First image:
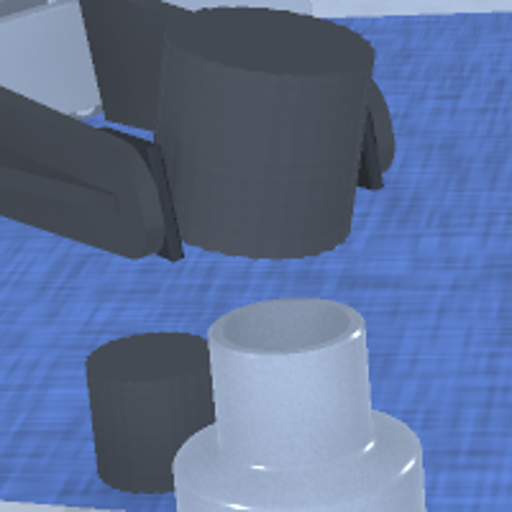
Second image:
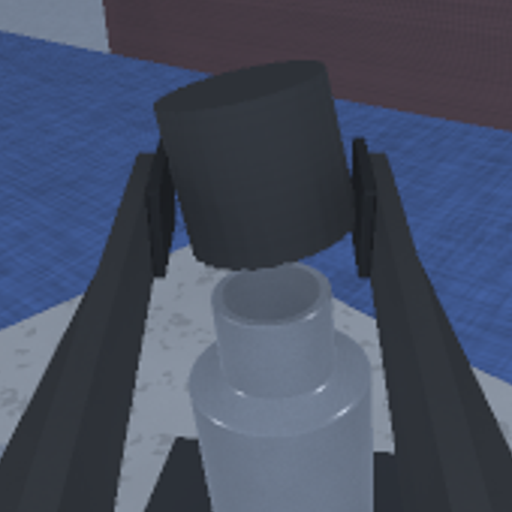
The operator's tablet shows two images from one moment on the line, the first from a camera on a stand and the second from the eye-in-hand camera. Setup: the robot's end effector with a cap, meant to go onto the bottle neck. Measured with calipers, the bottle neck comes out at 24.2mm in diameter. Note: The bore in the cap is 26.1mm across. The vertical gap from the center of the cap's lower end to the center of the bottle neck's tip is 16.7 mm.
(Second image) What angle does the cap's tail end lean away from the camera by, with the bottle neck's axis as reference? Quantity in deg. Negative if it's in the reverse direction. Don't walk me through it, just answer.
8.7
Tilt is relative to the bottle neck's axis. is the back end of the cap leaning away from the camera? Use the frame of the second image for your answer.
yes
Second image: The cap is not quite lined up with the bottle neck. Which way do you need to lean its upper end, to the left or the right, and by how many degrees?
To the right, 7.8°
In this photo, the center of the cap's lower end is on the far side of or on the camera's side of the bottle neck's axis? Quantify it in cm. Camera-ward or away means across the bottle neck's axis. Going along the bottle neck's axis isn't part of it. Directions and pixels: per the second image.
0.52 cm to the camera's side
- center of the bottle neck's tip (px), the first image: [286, 325]
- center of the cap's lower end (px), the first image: [248, 218]
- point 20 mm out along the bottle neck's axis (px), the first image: [275, 202]
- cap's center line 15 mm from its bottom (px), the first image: [259, 126]
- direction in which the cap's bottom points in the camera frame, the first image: [-0.12, 0.91, 0.39]
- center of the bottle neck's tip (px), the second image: [270, 291]
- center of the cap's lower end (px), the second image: [275, 232]
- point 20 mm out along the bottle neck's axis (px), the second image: [262, 204]
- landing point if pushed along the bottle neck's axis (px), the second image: [282, 305]
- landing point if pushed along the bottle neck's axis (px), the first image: [257, 319]
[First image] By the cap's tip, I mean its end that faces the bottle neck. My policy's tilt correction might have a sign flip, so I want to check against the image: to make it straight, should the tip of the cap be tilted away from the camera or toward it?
The tip should be tilted toward the camera.
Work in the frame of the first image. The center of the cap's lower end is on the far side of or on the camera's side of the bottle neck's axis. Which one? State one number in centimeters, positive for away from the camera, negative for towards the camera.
0.35
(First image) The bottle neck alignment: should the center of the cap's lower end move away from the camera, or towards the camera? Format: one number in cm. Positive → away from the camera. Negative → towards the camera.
-0.35
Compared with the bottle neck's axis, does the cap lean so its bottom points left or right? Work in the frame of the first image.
left
